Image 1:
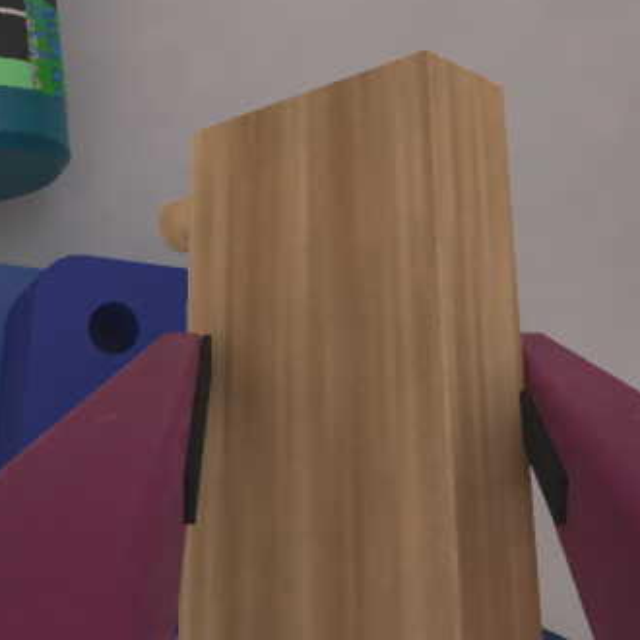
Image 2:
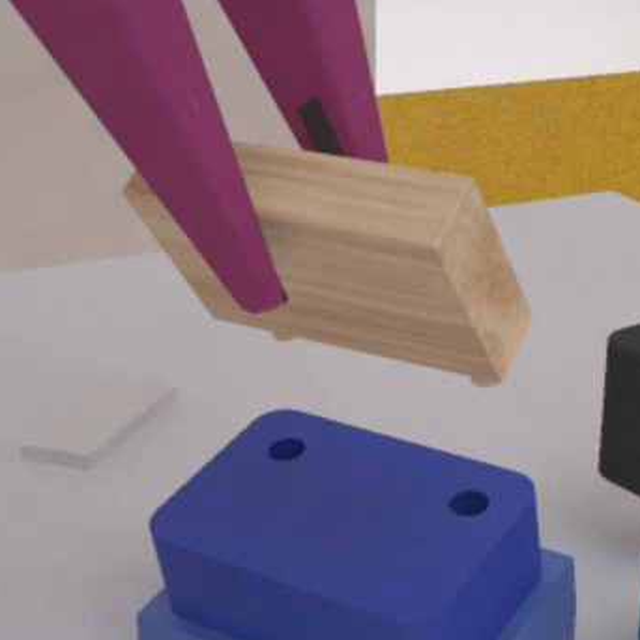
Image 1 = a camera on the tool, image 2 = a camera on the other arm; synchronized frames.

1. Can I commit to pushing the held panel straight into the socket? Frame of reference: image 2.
No. Tilt the held panel's tail end 14 deg right and 20 deg to the far side, pivoting on its leading end. Move the held panel 0.0055 m left and 0.0036 m to the far side. Then slide it straight in.
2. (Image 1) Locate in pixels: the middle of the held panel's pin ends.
(169, 393)
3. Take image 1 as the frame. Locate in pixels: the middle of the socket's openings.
(102, 477)
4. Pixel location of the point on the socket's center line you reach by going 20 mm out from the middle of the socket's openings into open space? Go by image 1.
(144, 459)
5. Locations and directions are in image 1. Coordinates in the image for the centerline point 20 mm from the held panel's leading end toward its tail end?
(288, 372)
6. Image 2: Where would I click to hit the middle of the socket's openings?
(374, 475)
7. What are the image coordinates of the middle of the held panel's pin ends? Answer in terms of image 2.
(385, 350)
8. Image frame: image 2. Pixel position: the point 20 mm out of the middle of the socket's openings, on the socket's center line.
(361, 391)
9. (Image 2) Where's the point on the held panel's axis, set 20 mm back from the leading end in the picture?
(347, 285)
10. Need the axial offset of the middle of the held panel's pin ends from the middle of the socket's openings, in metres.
0.0306
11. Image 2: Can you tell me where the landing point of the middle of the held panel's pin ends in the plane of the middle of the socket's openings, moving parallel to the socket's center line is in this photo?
(404, 482)
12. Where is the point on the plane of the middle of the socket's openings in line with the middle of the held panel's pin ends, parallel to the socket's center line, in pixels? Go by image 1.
(102, 429)
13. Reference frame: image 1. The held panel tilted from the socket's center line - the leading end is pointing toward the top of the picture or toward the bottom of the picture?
up
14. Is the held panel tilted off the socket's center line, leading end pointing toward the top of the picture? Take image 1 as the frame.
yes
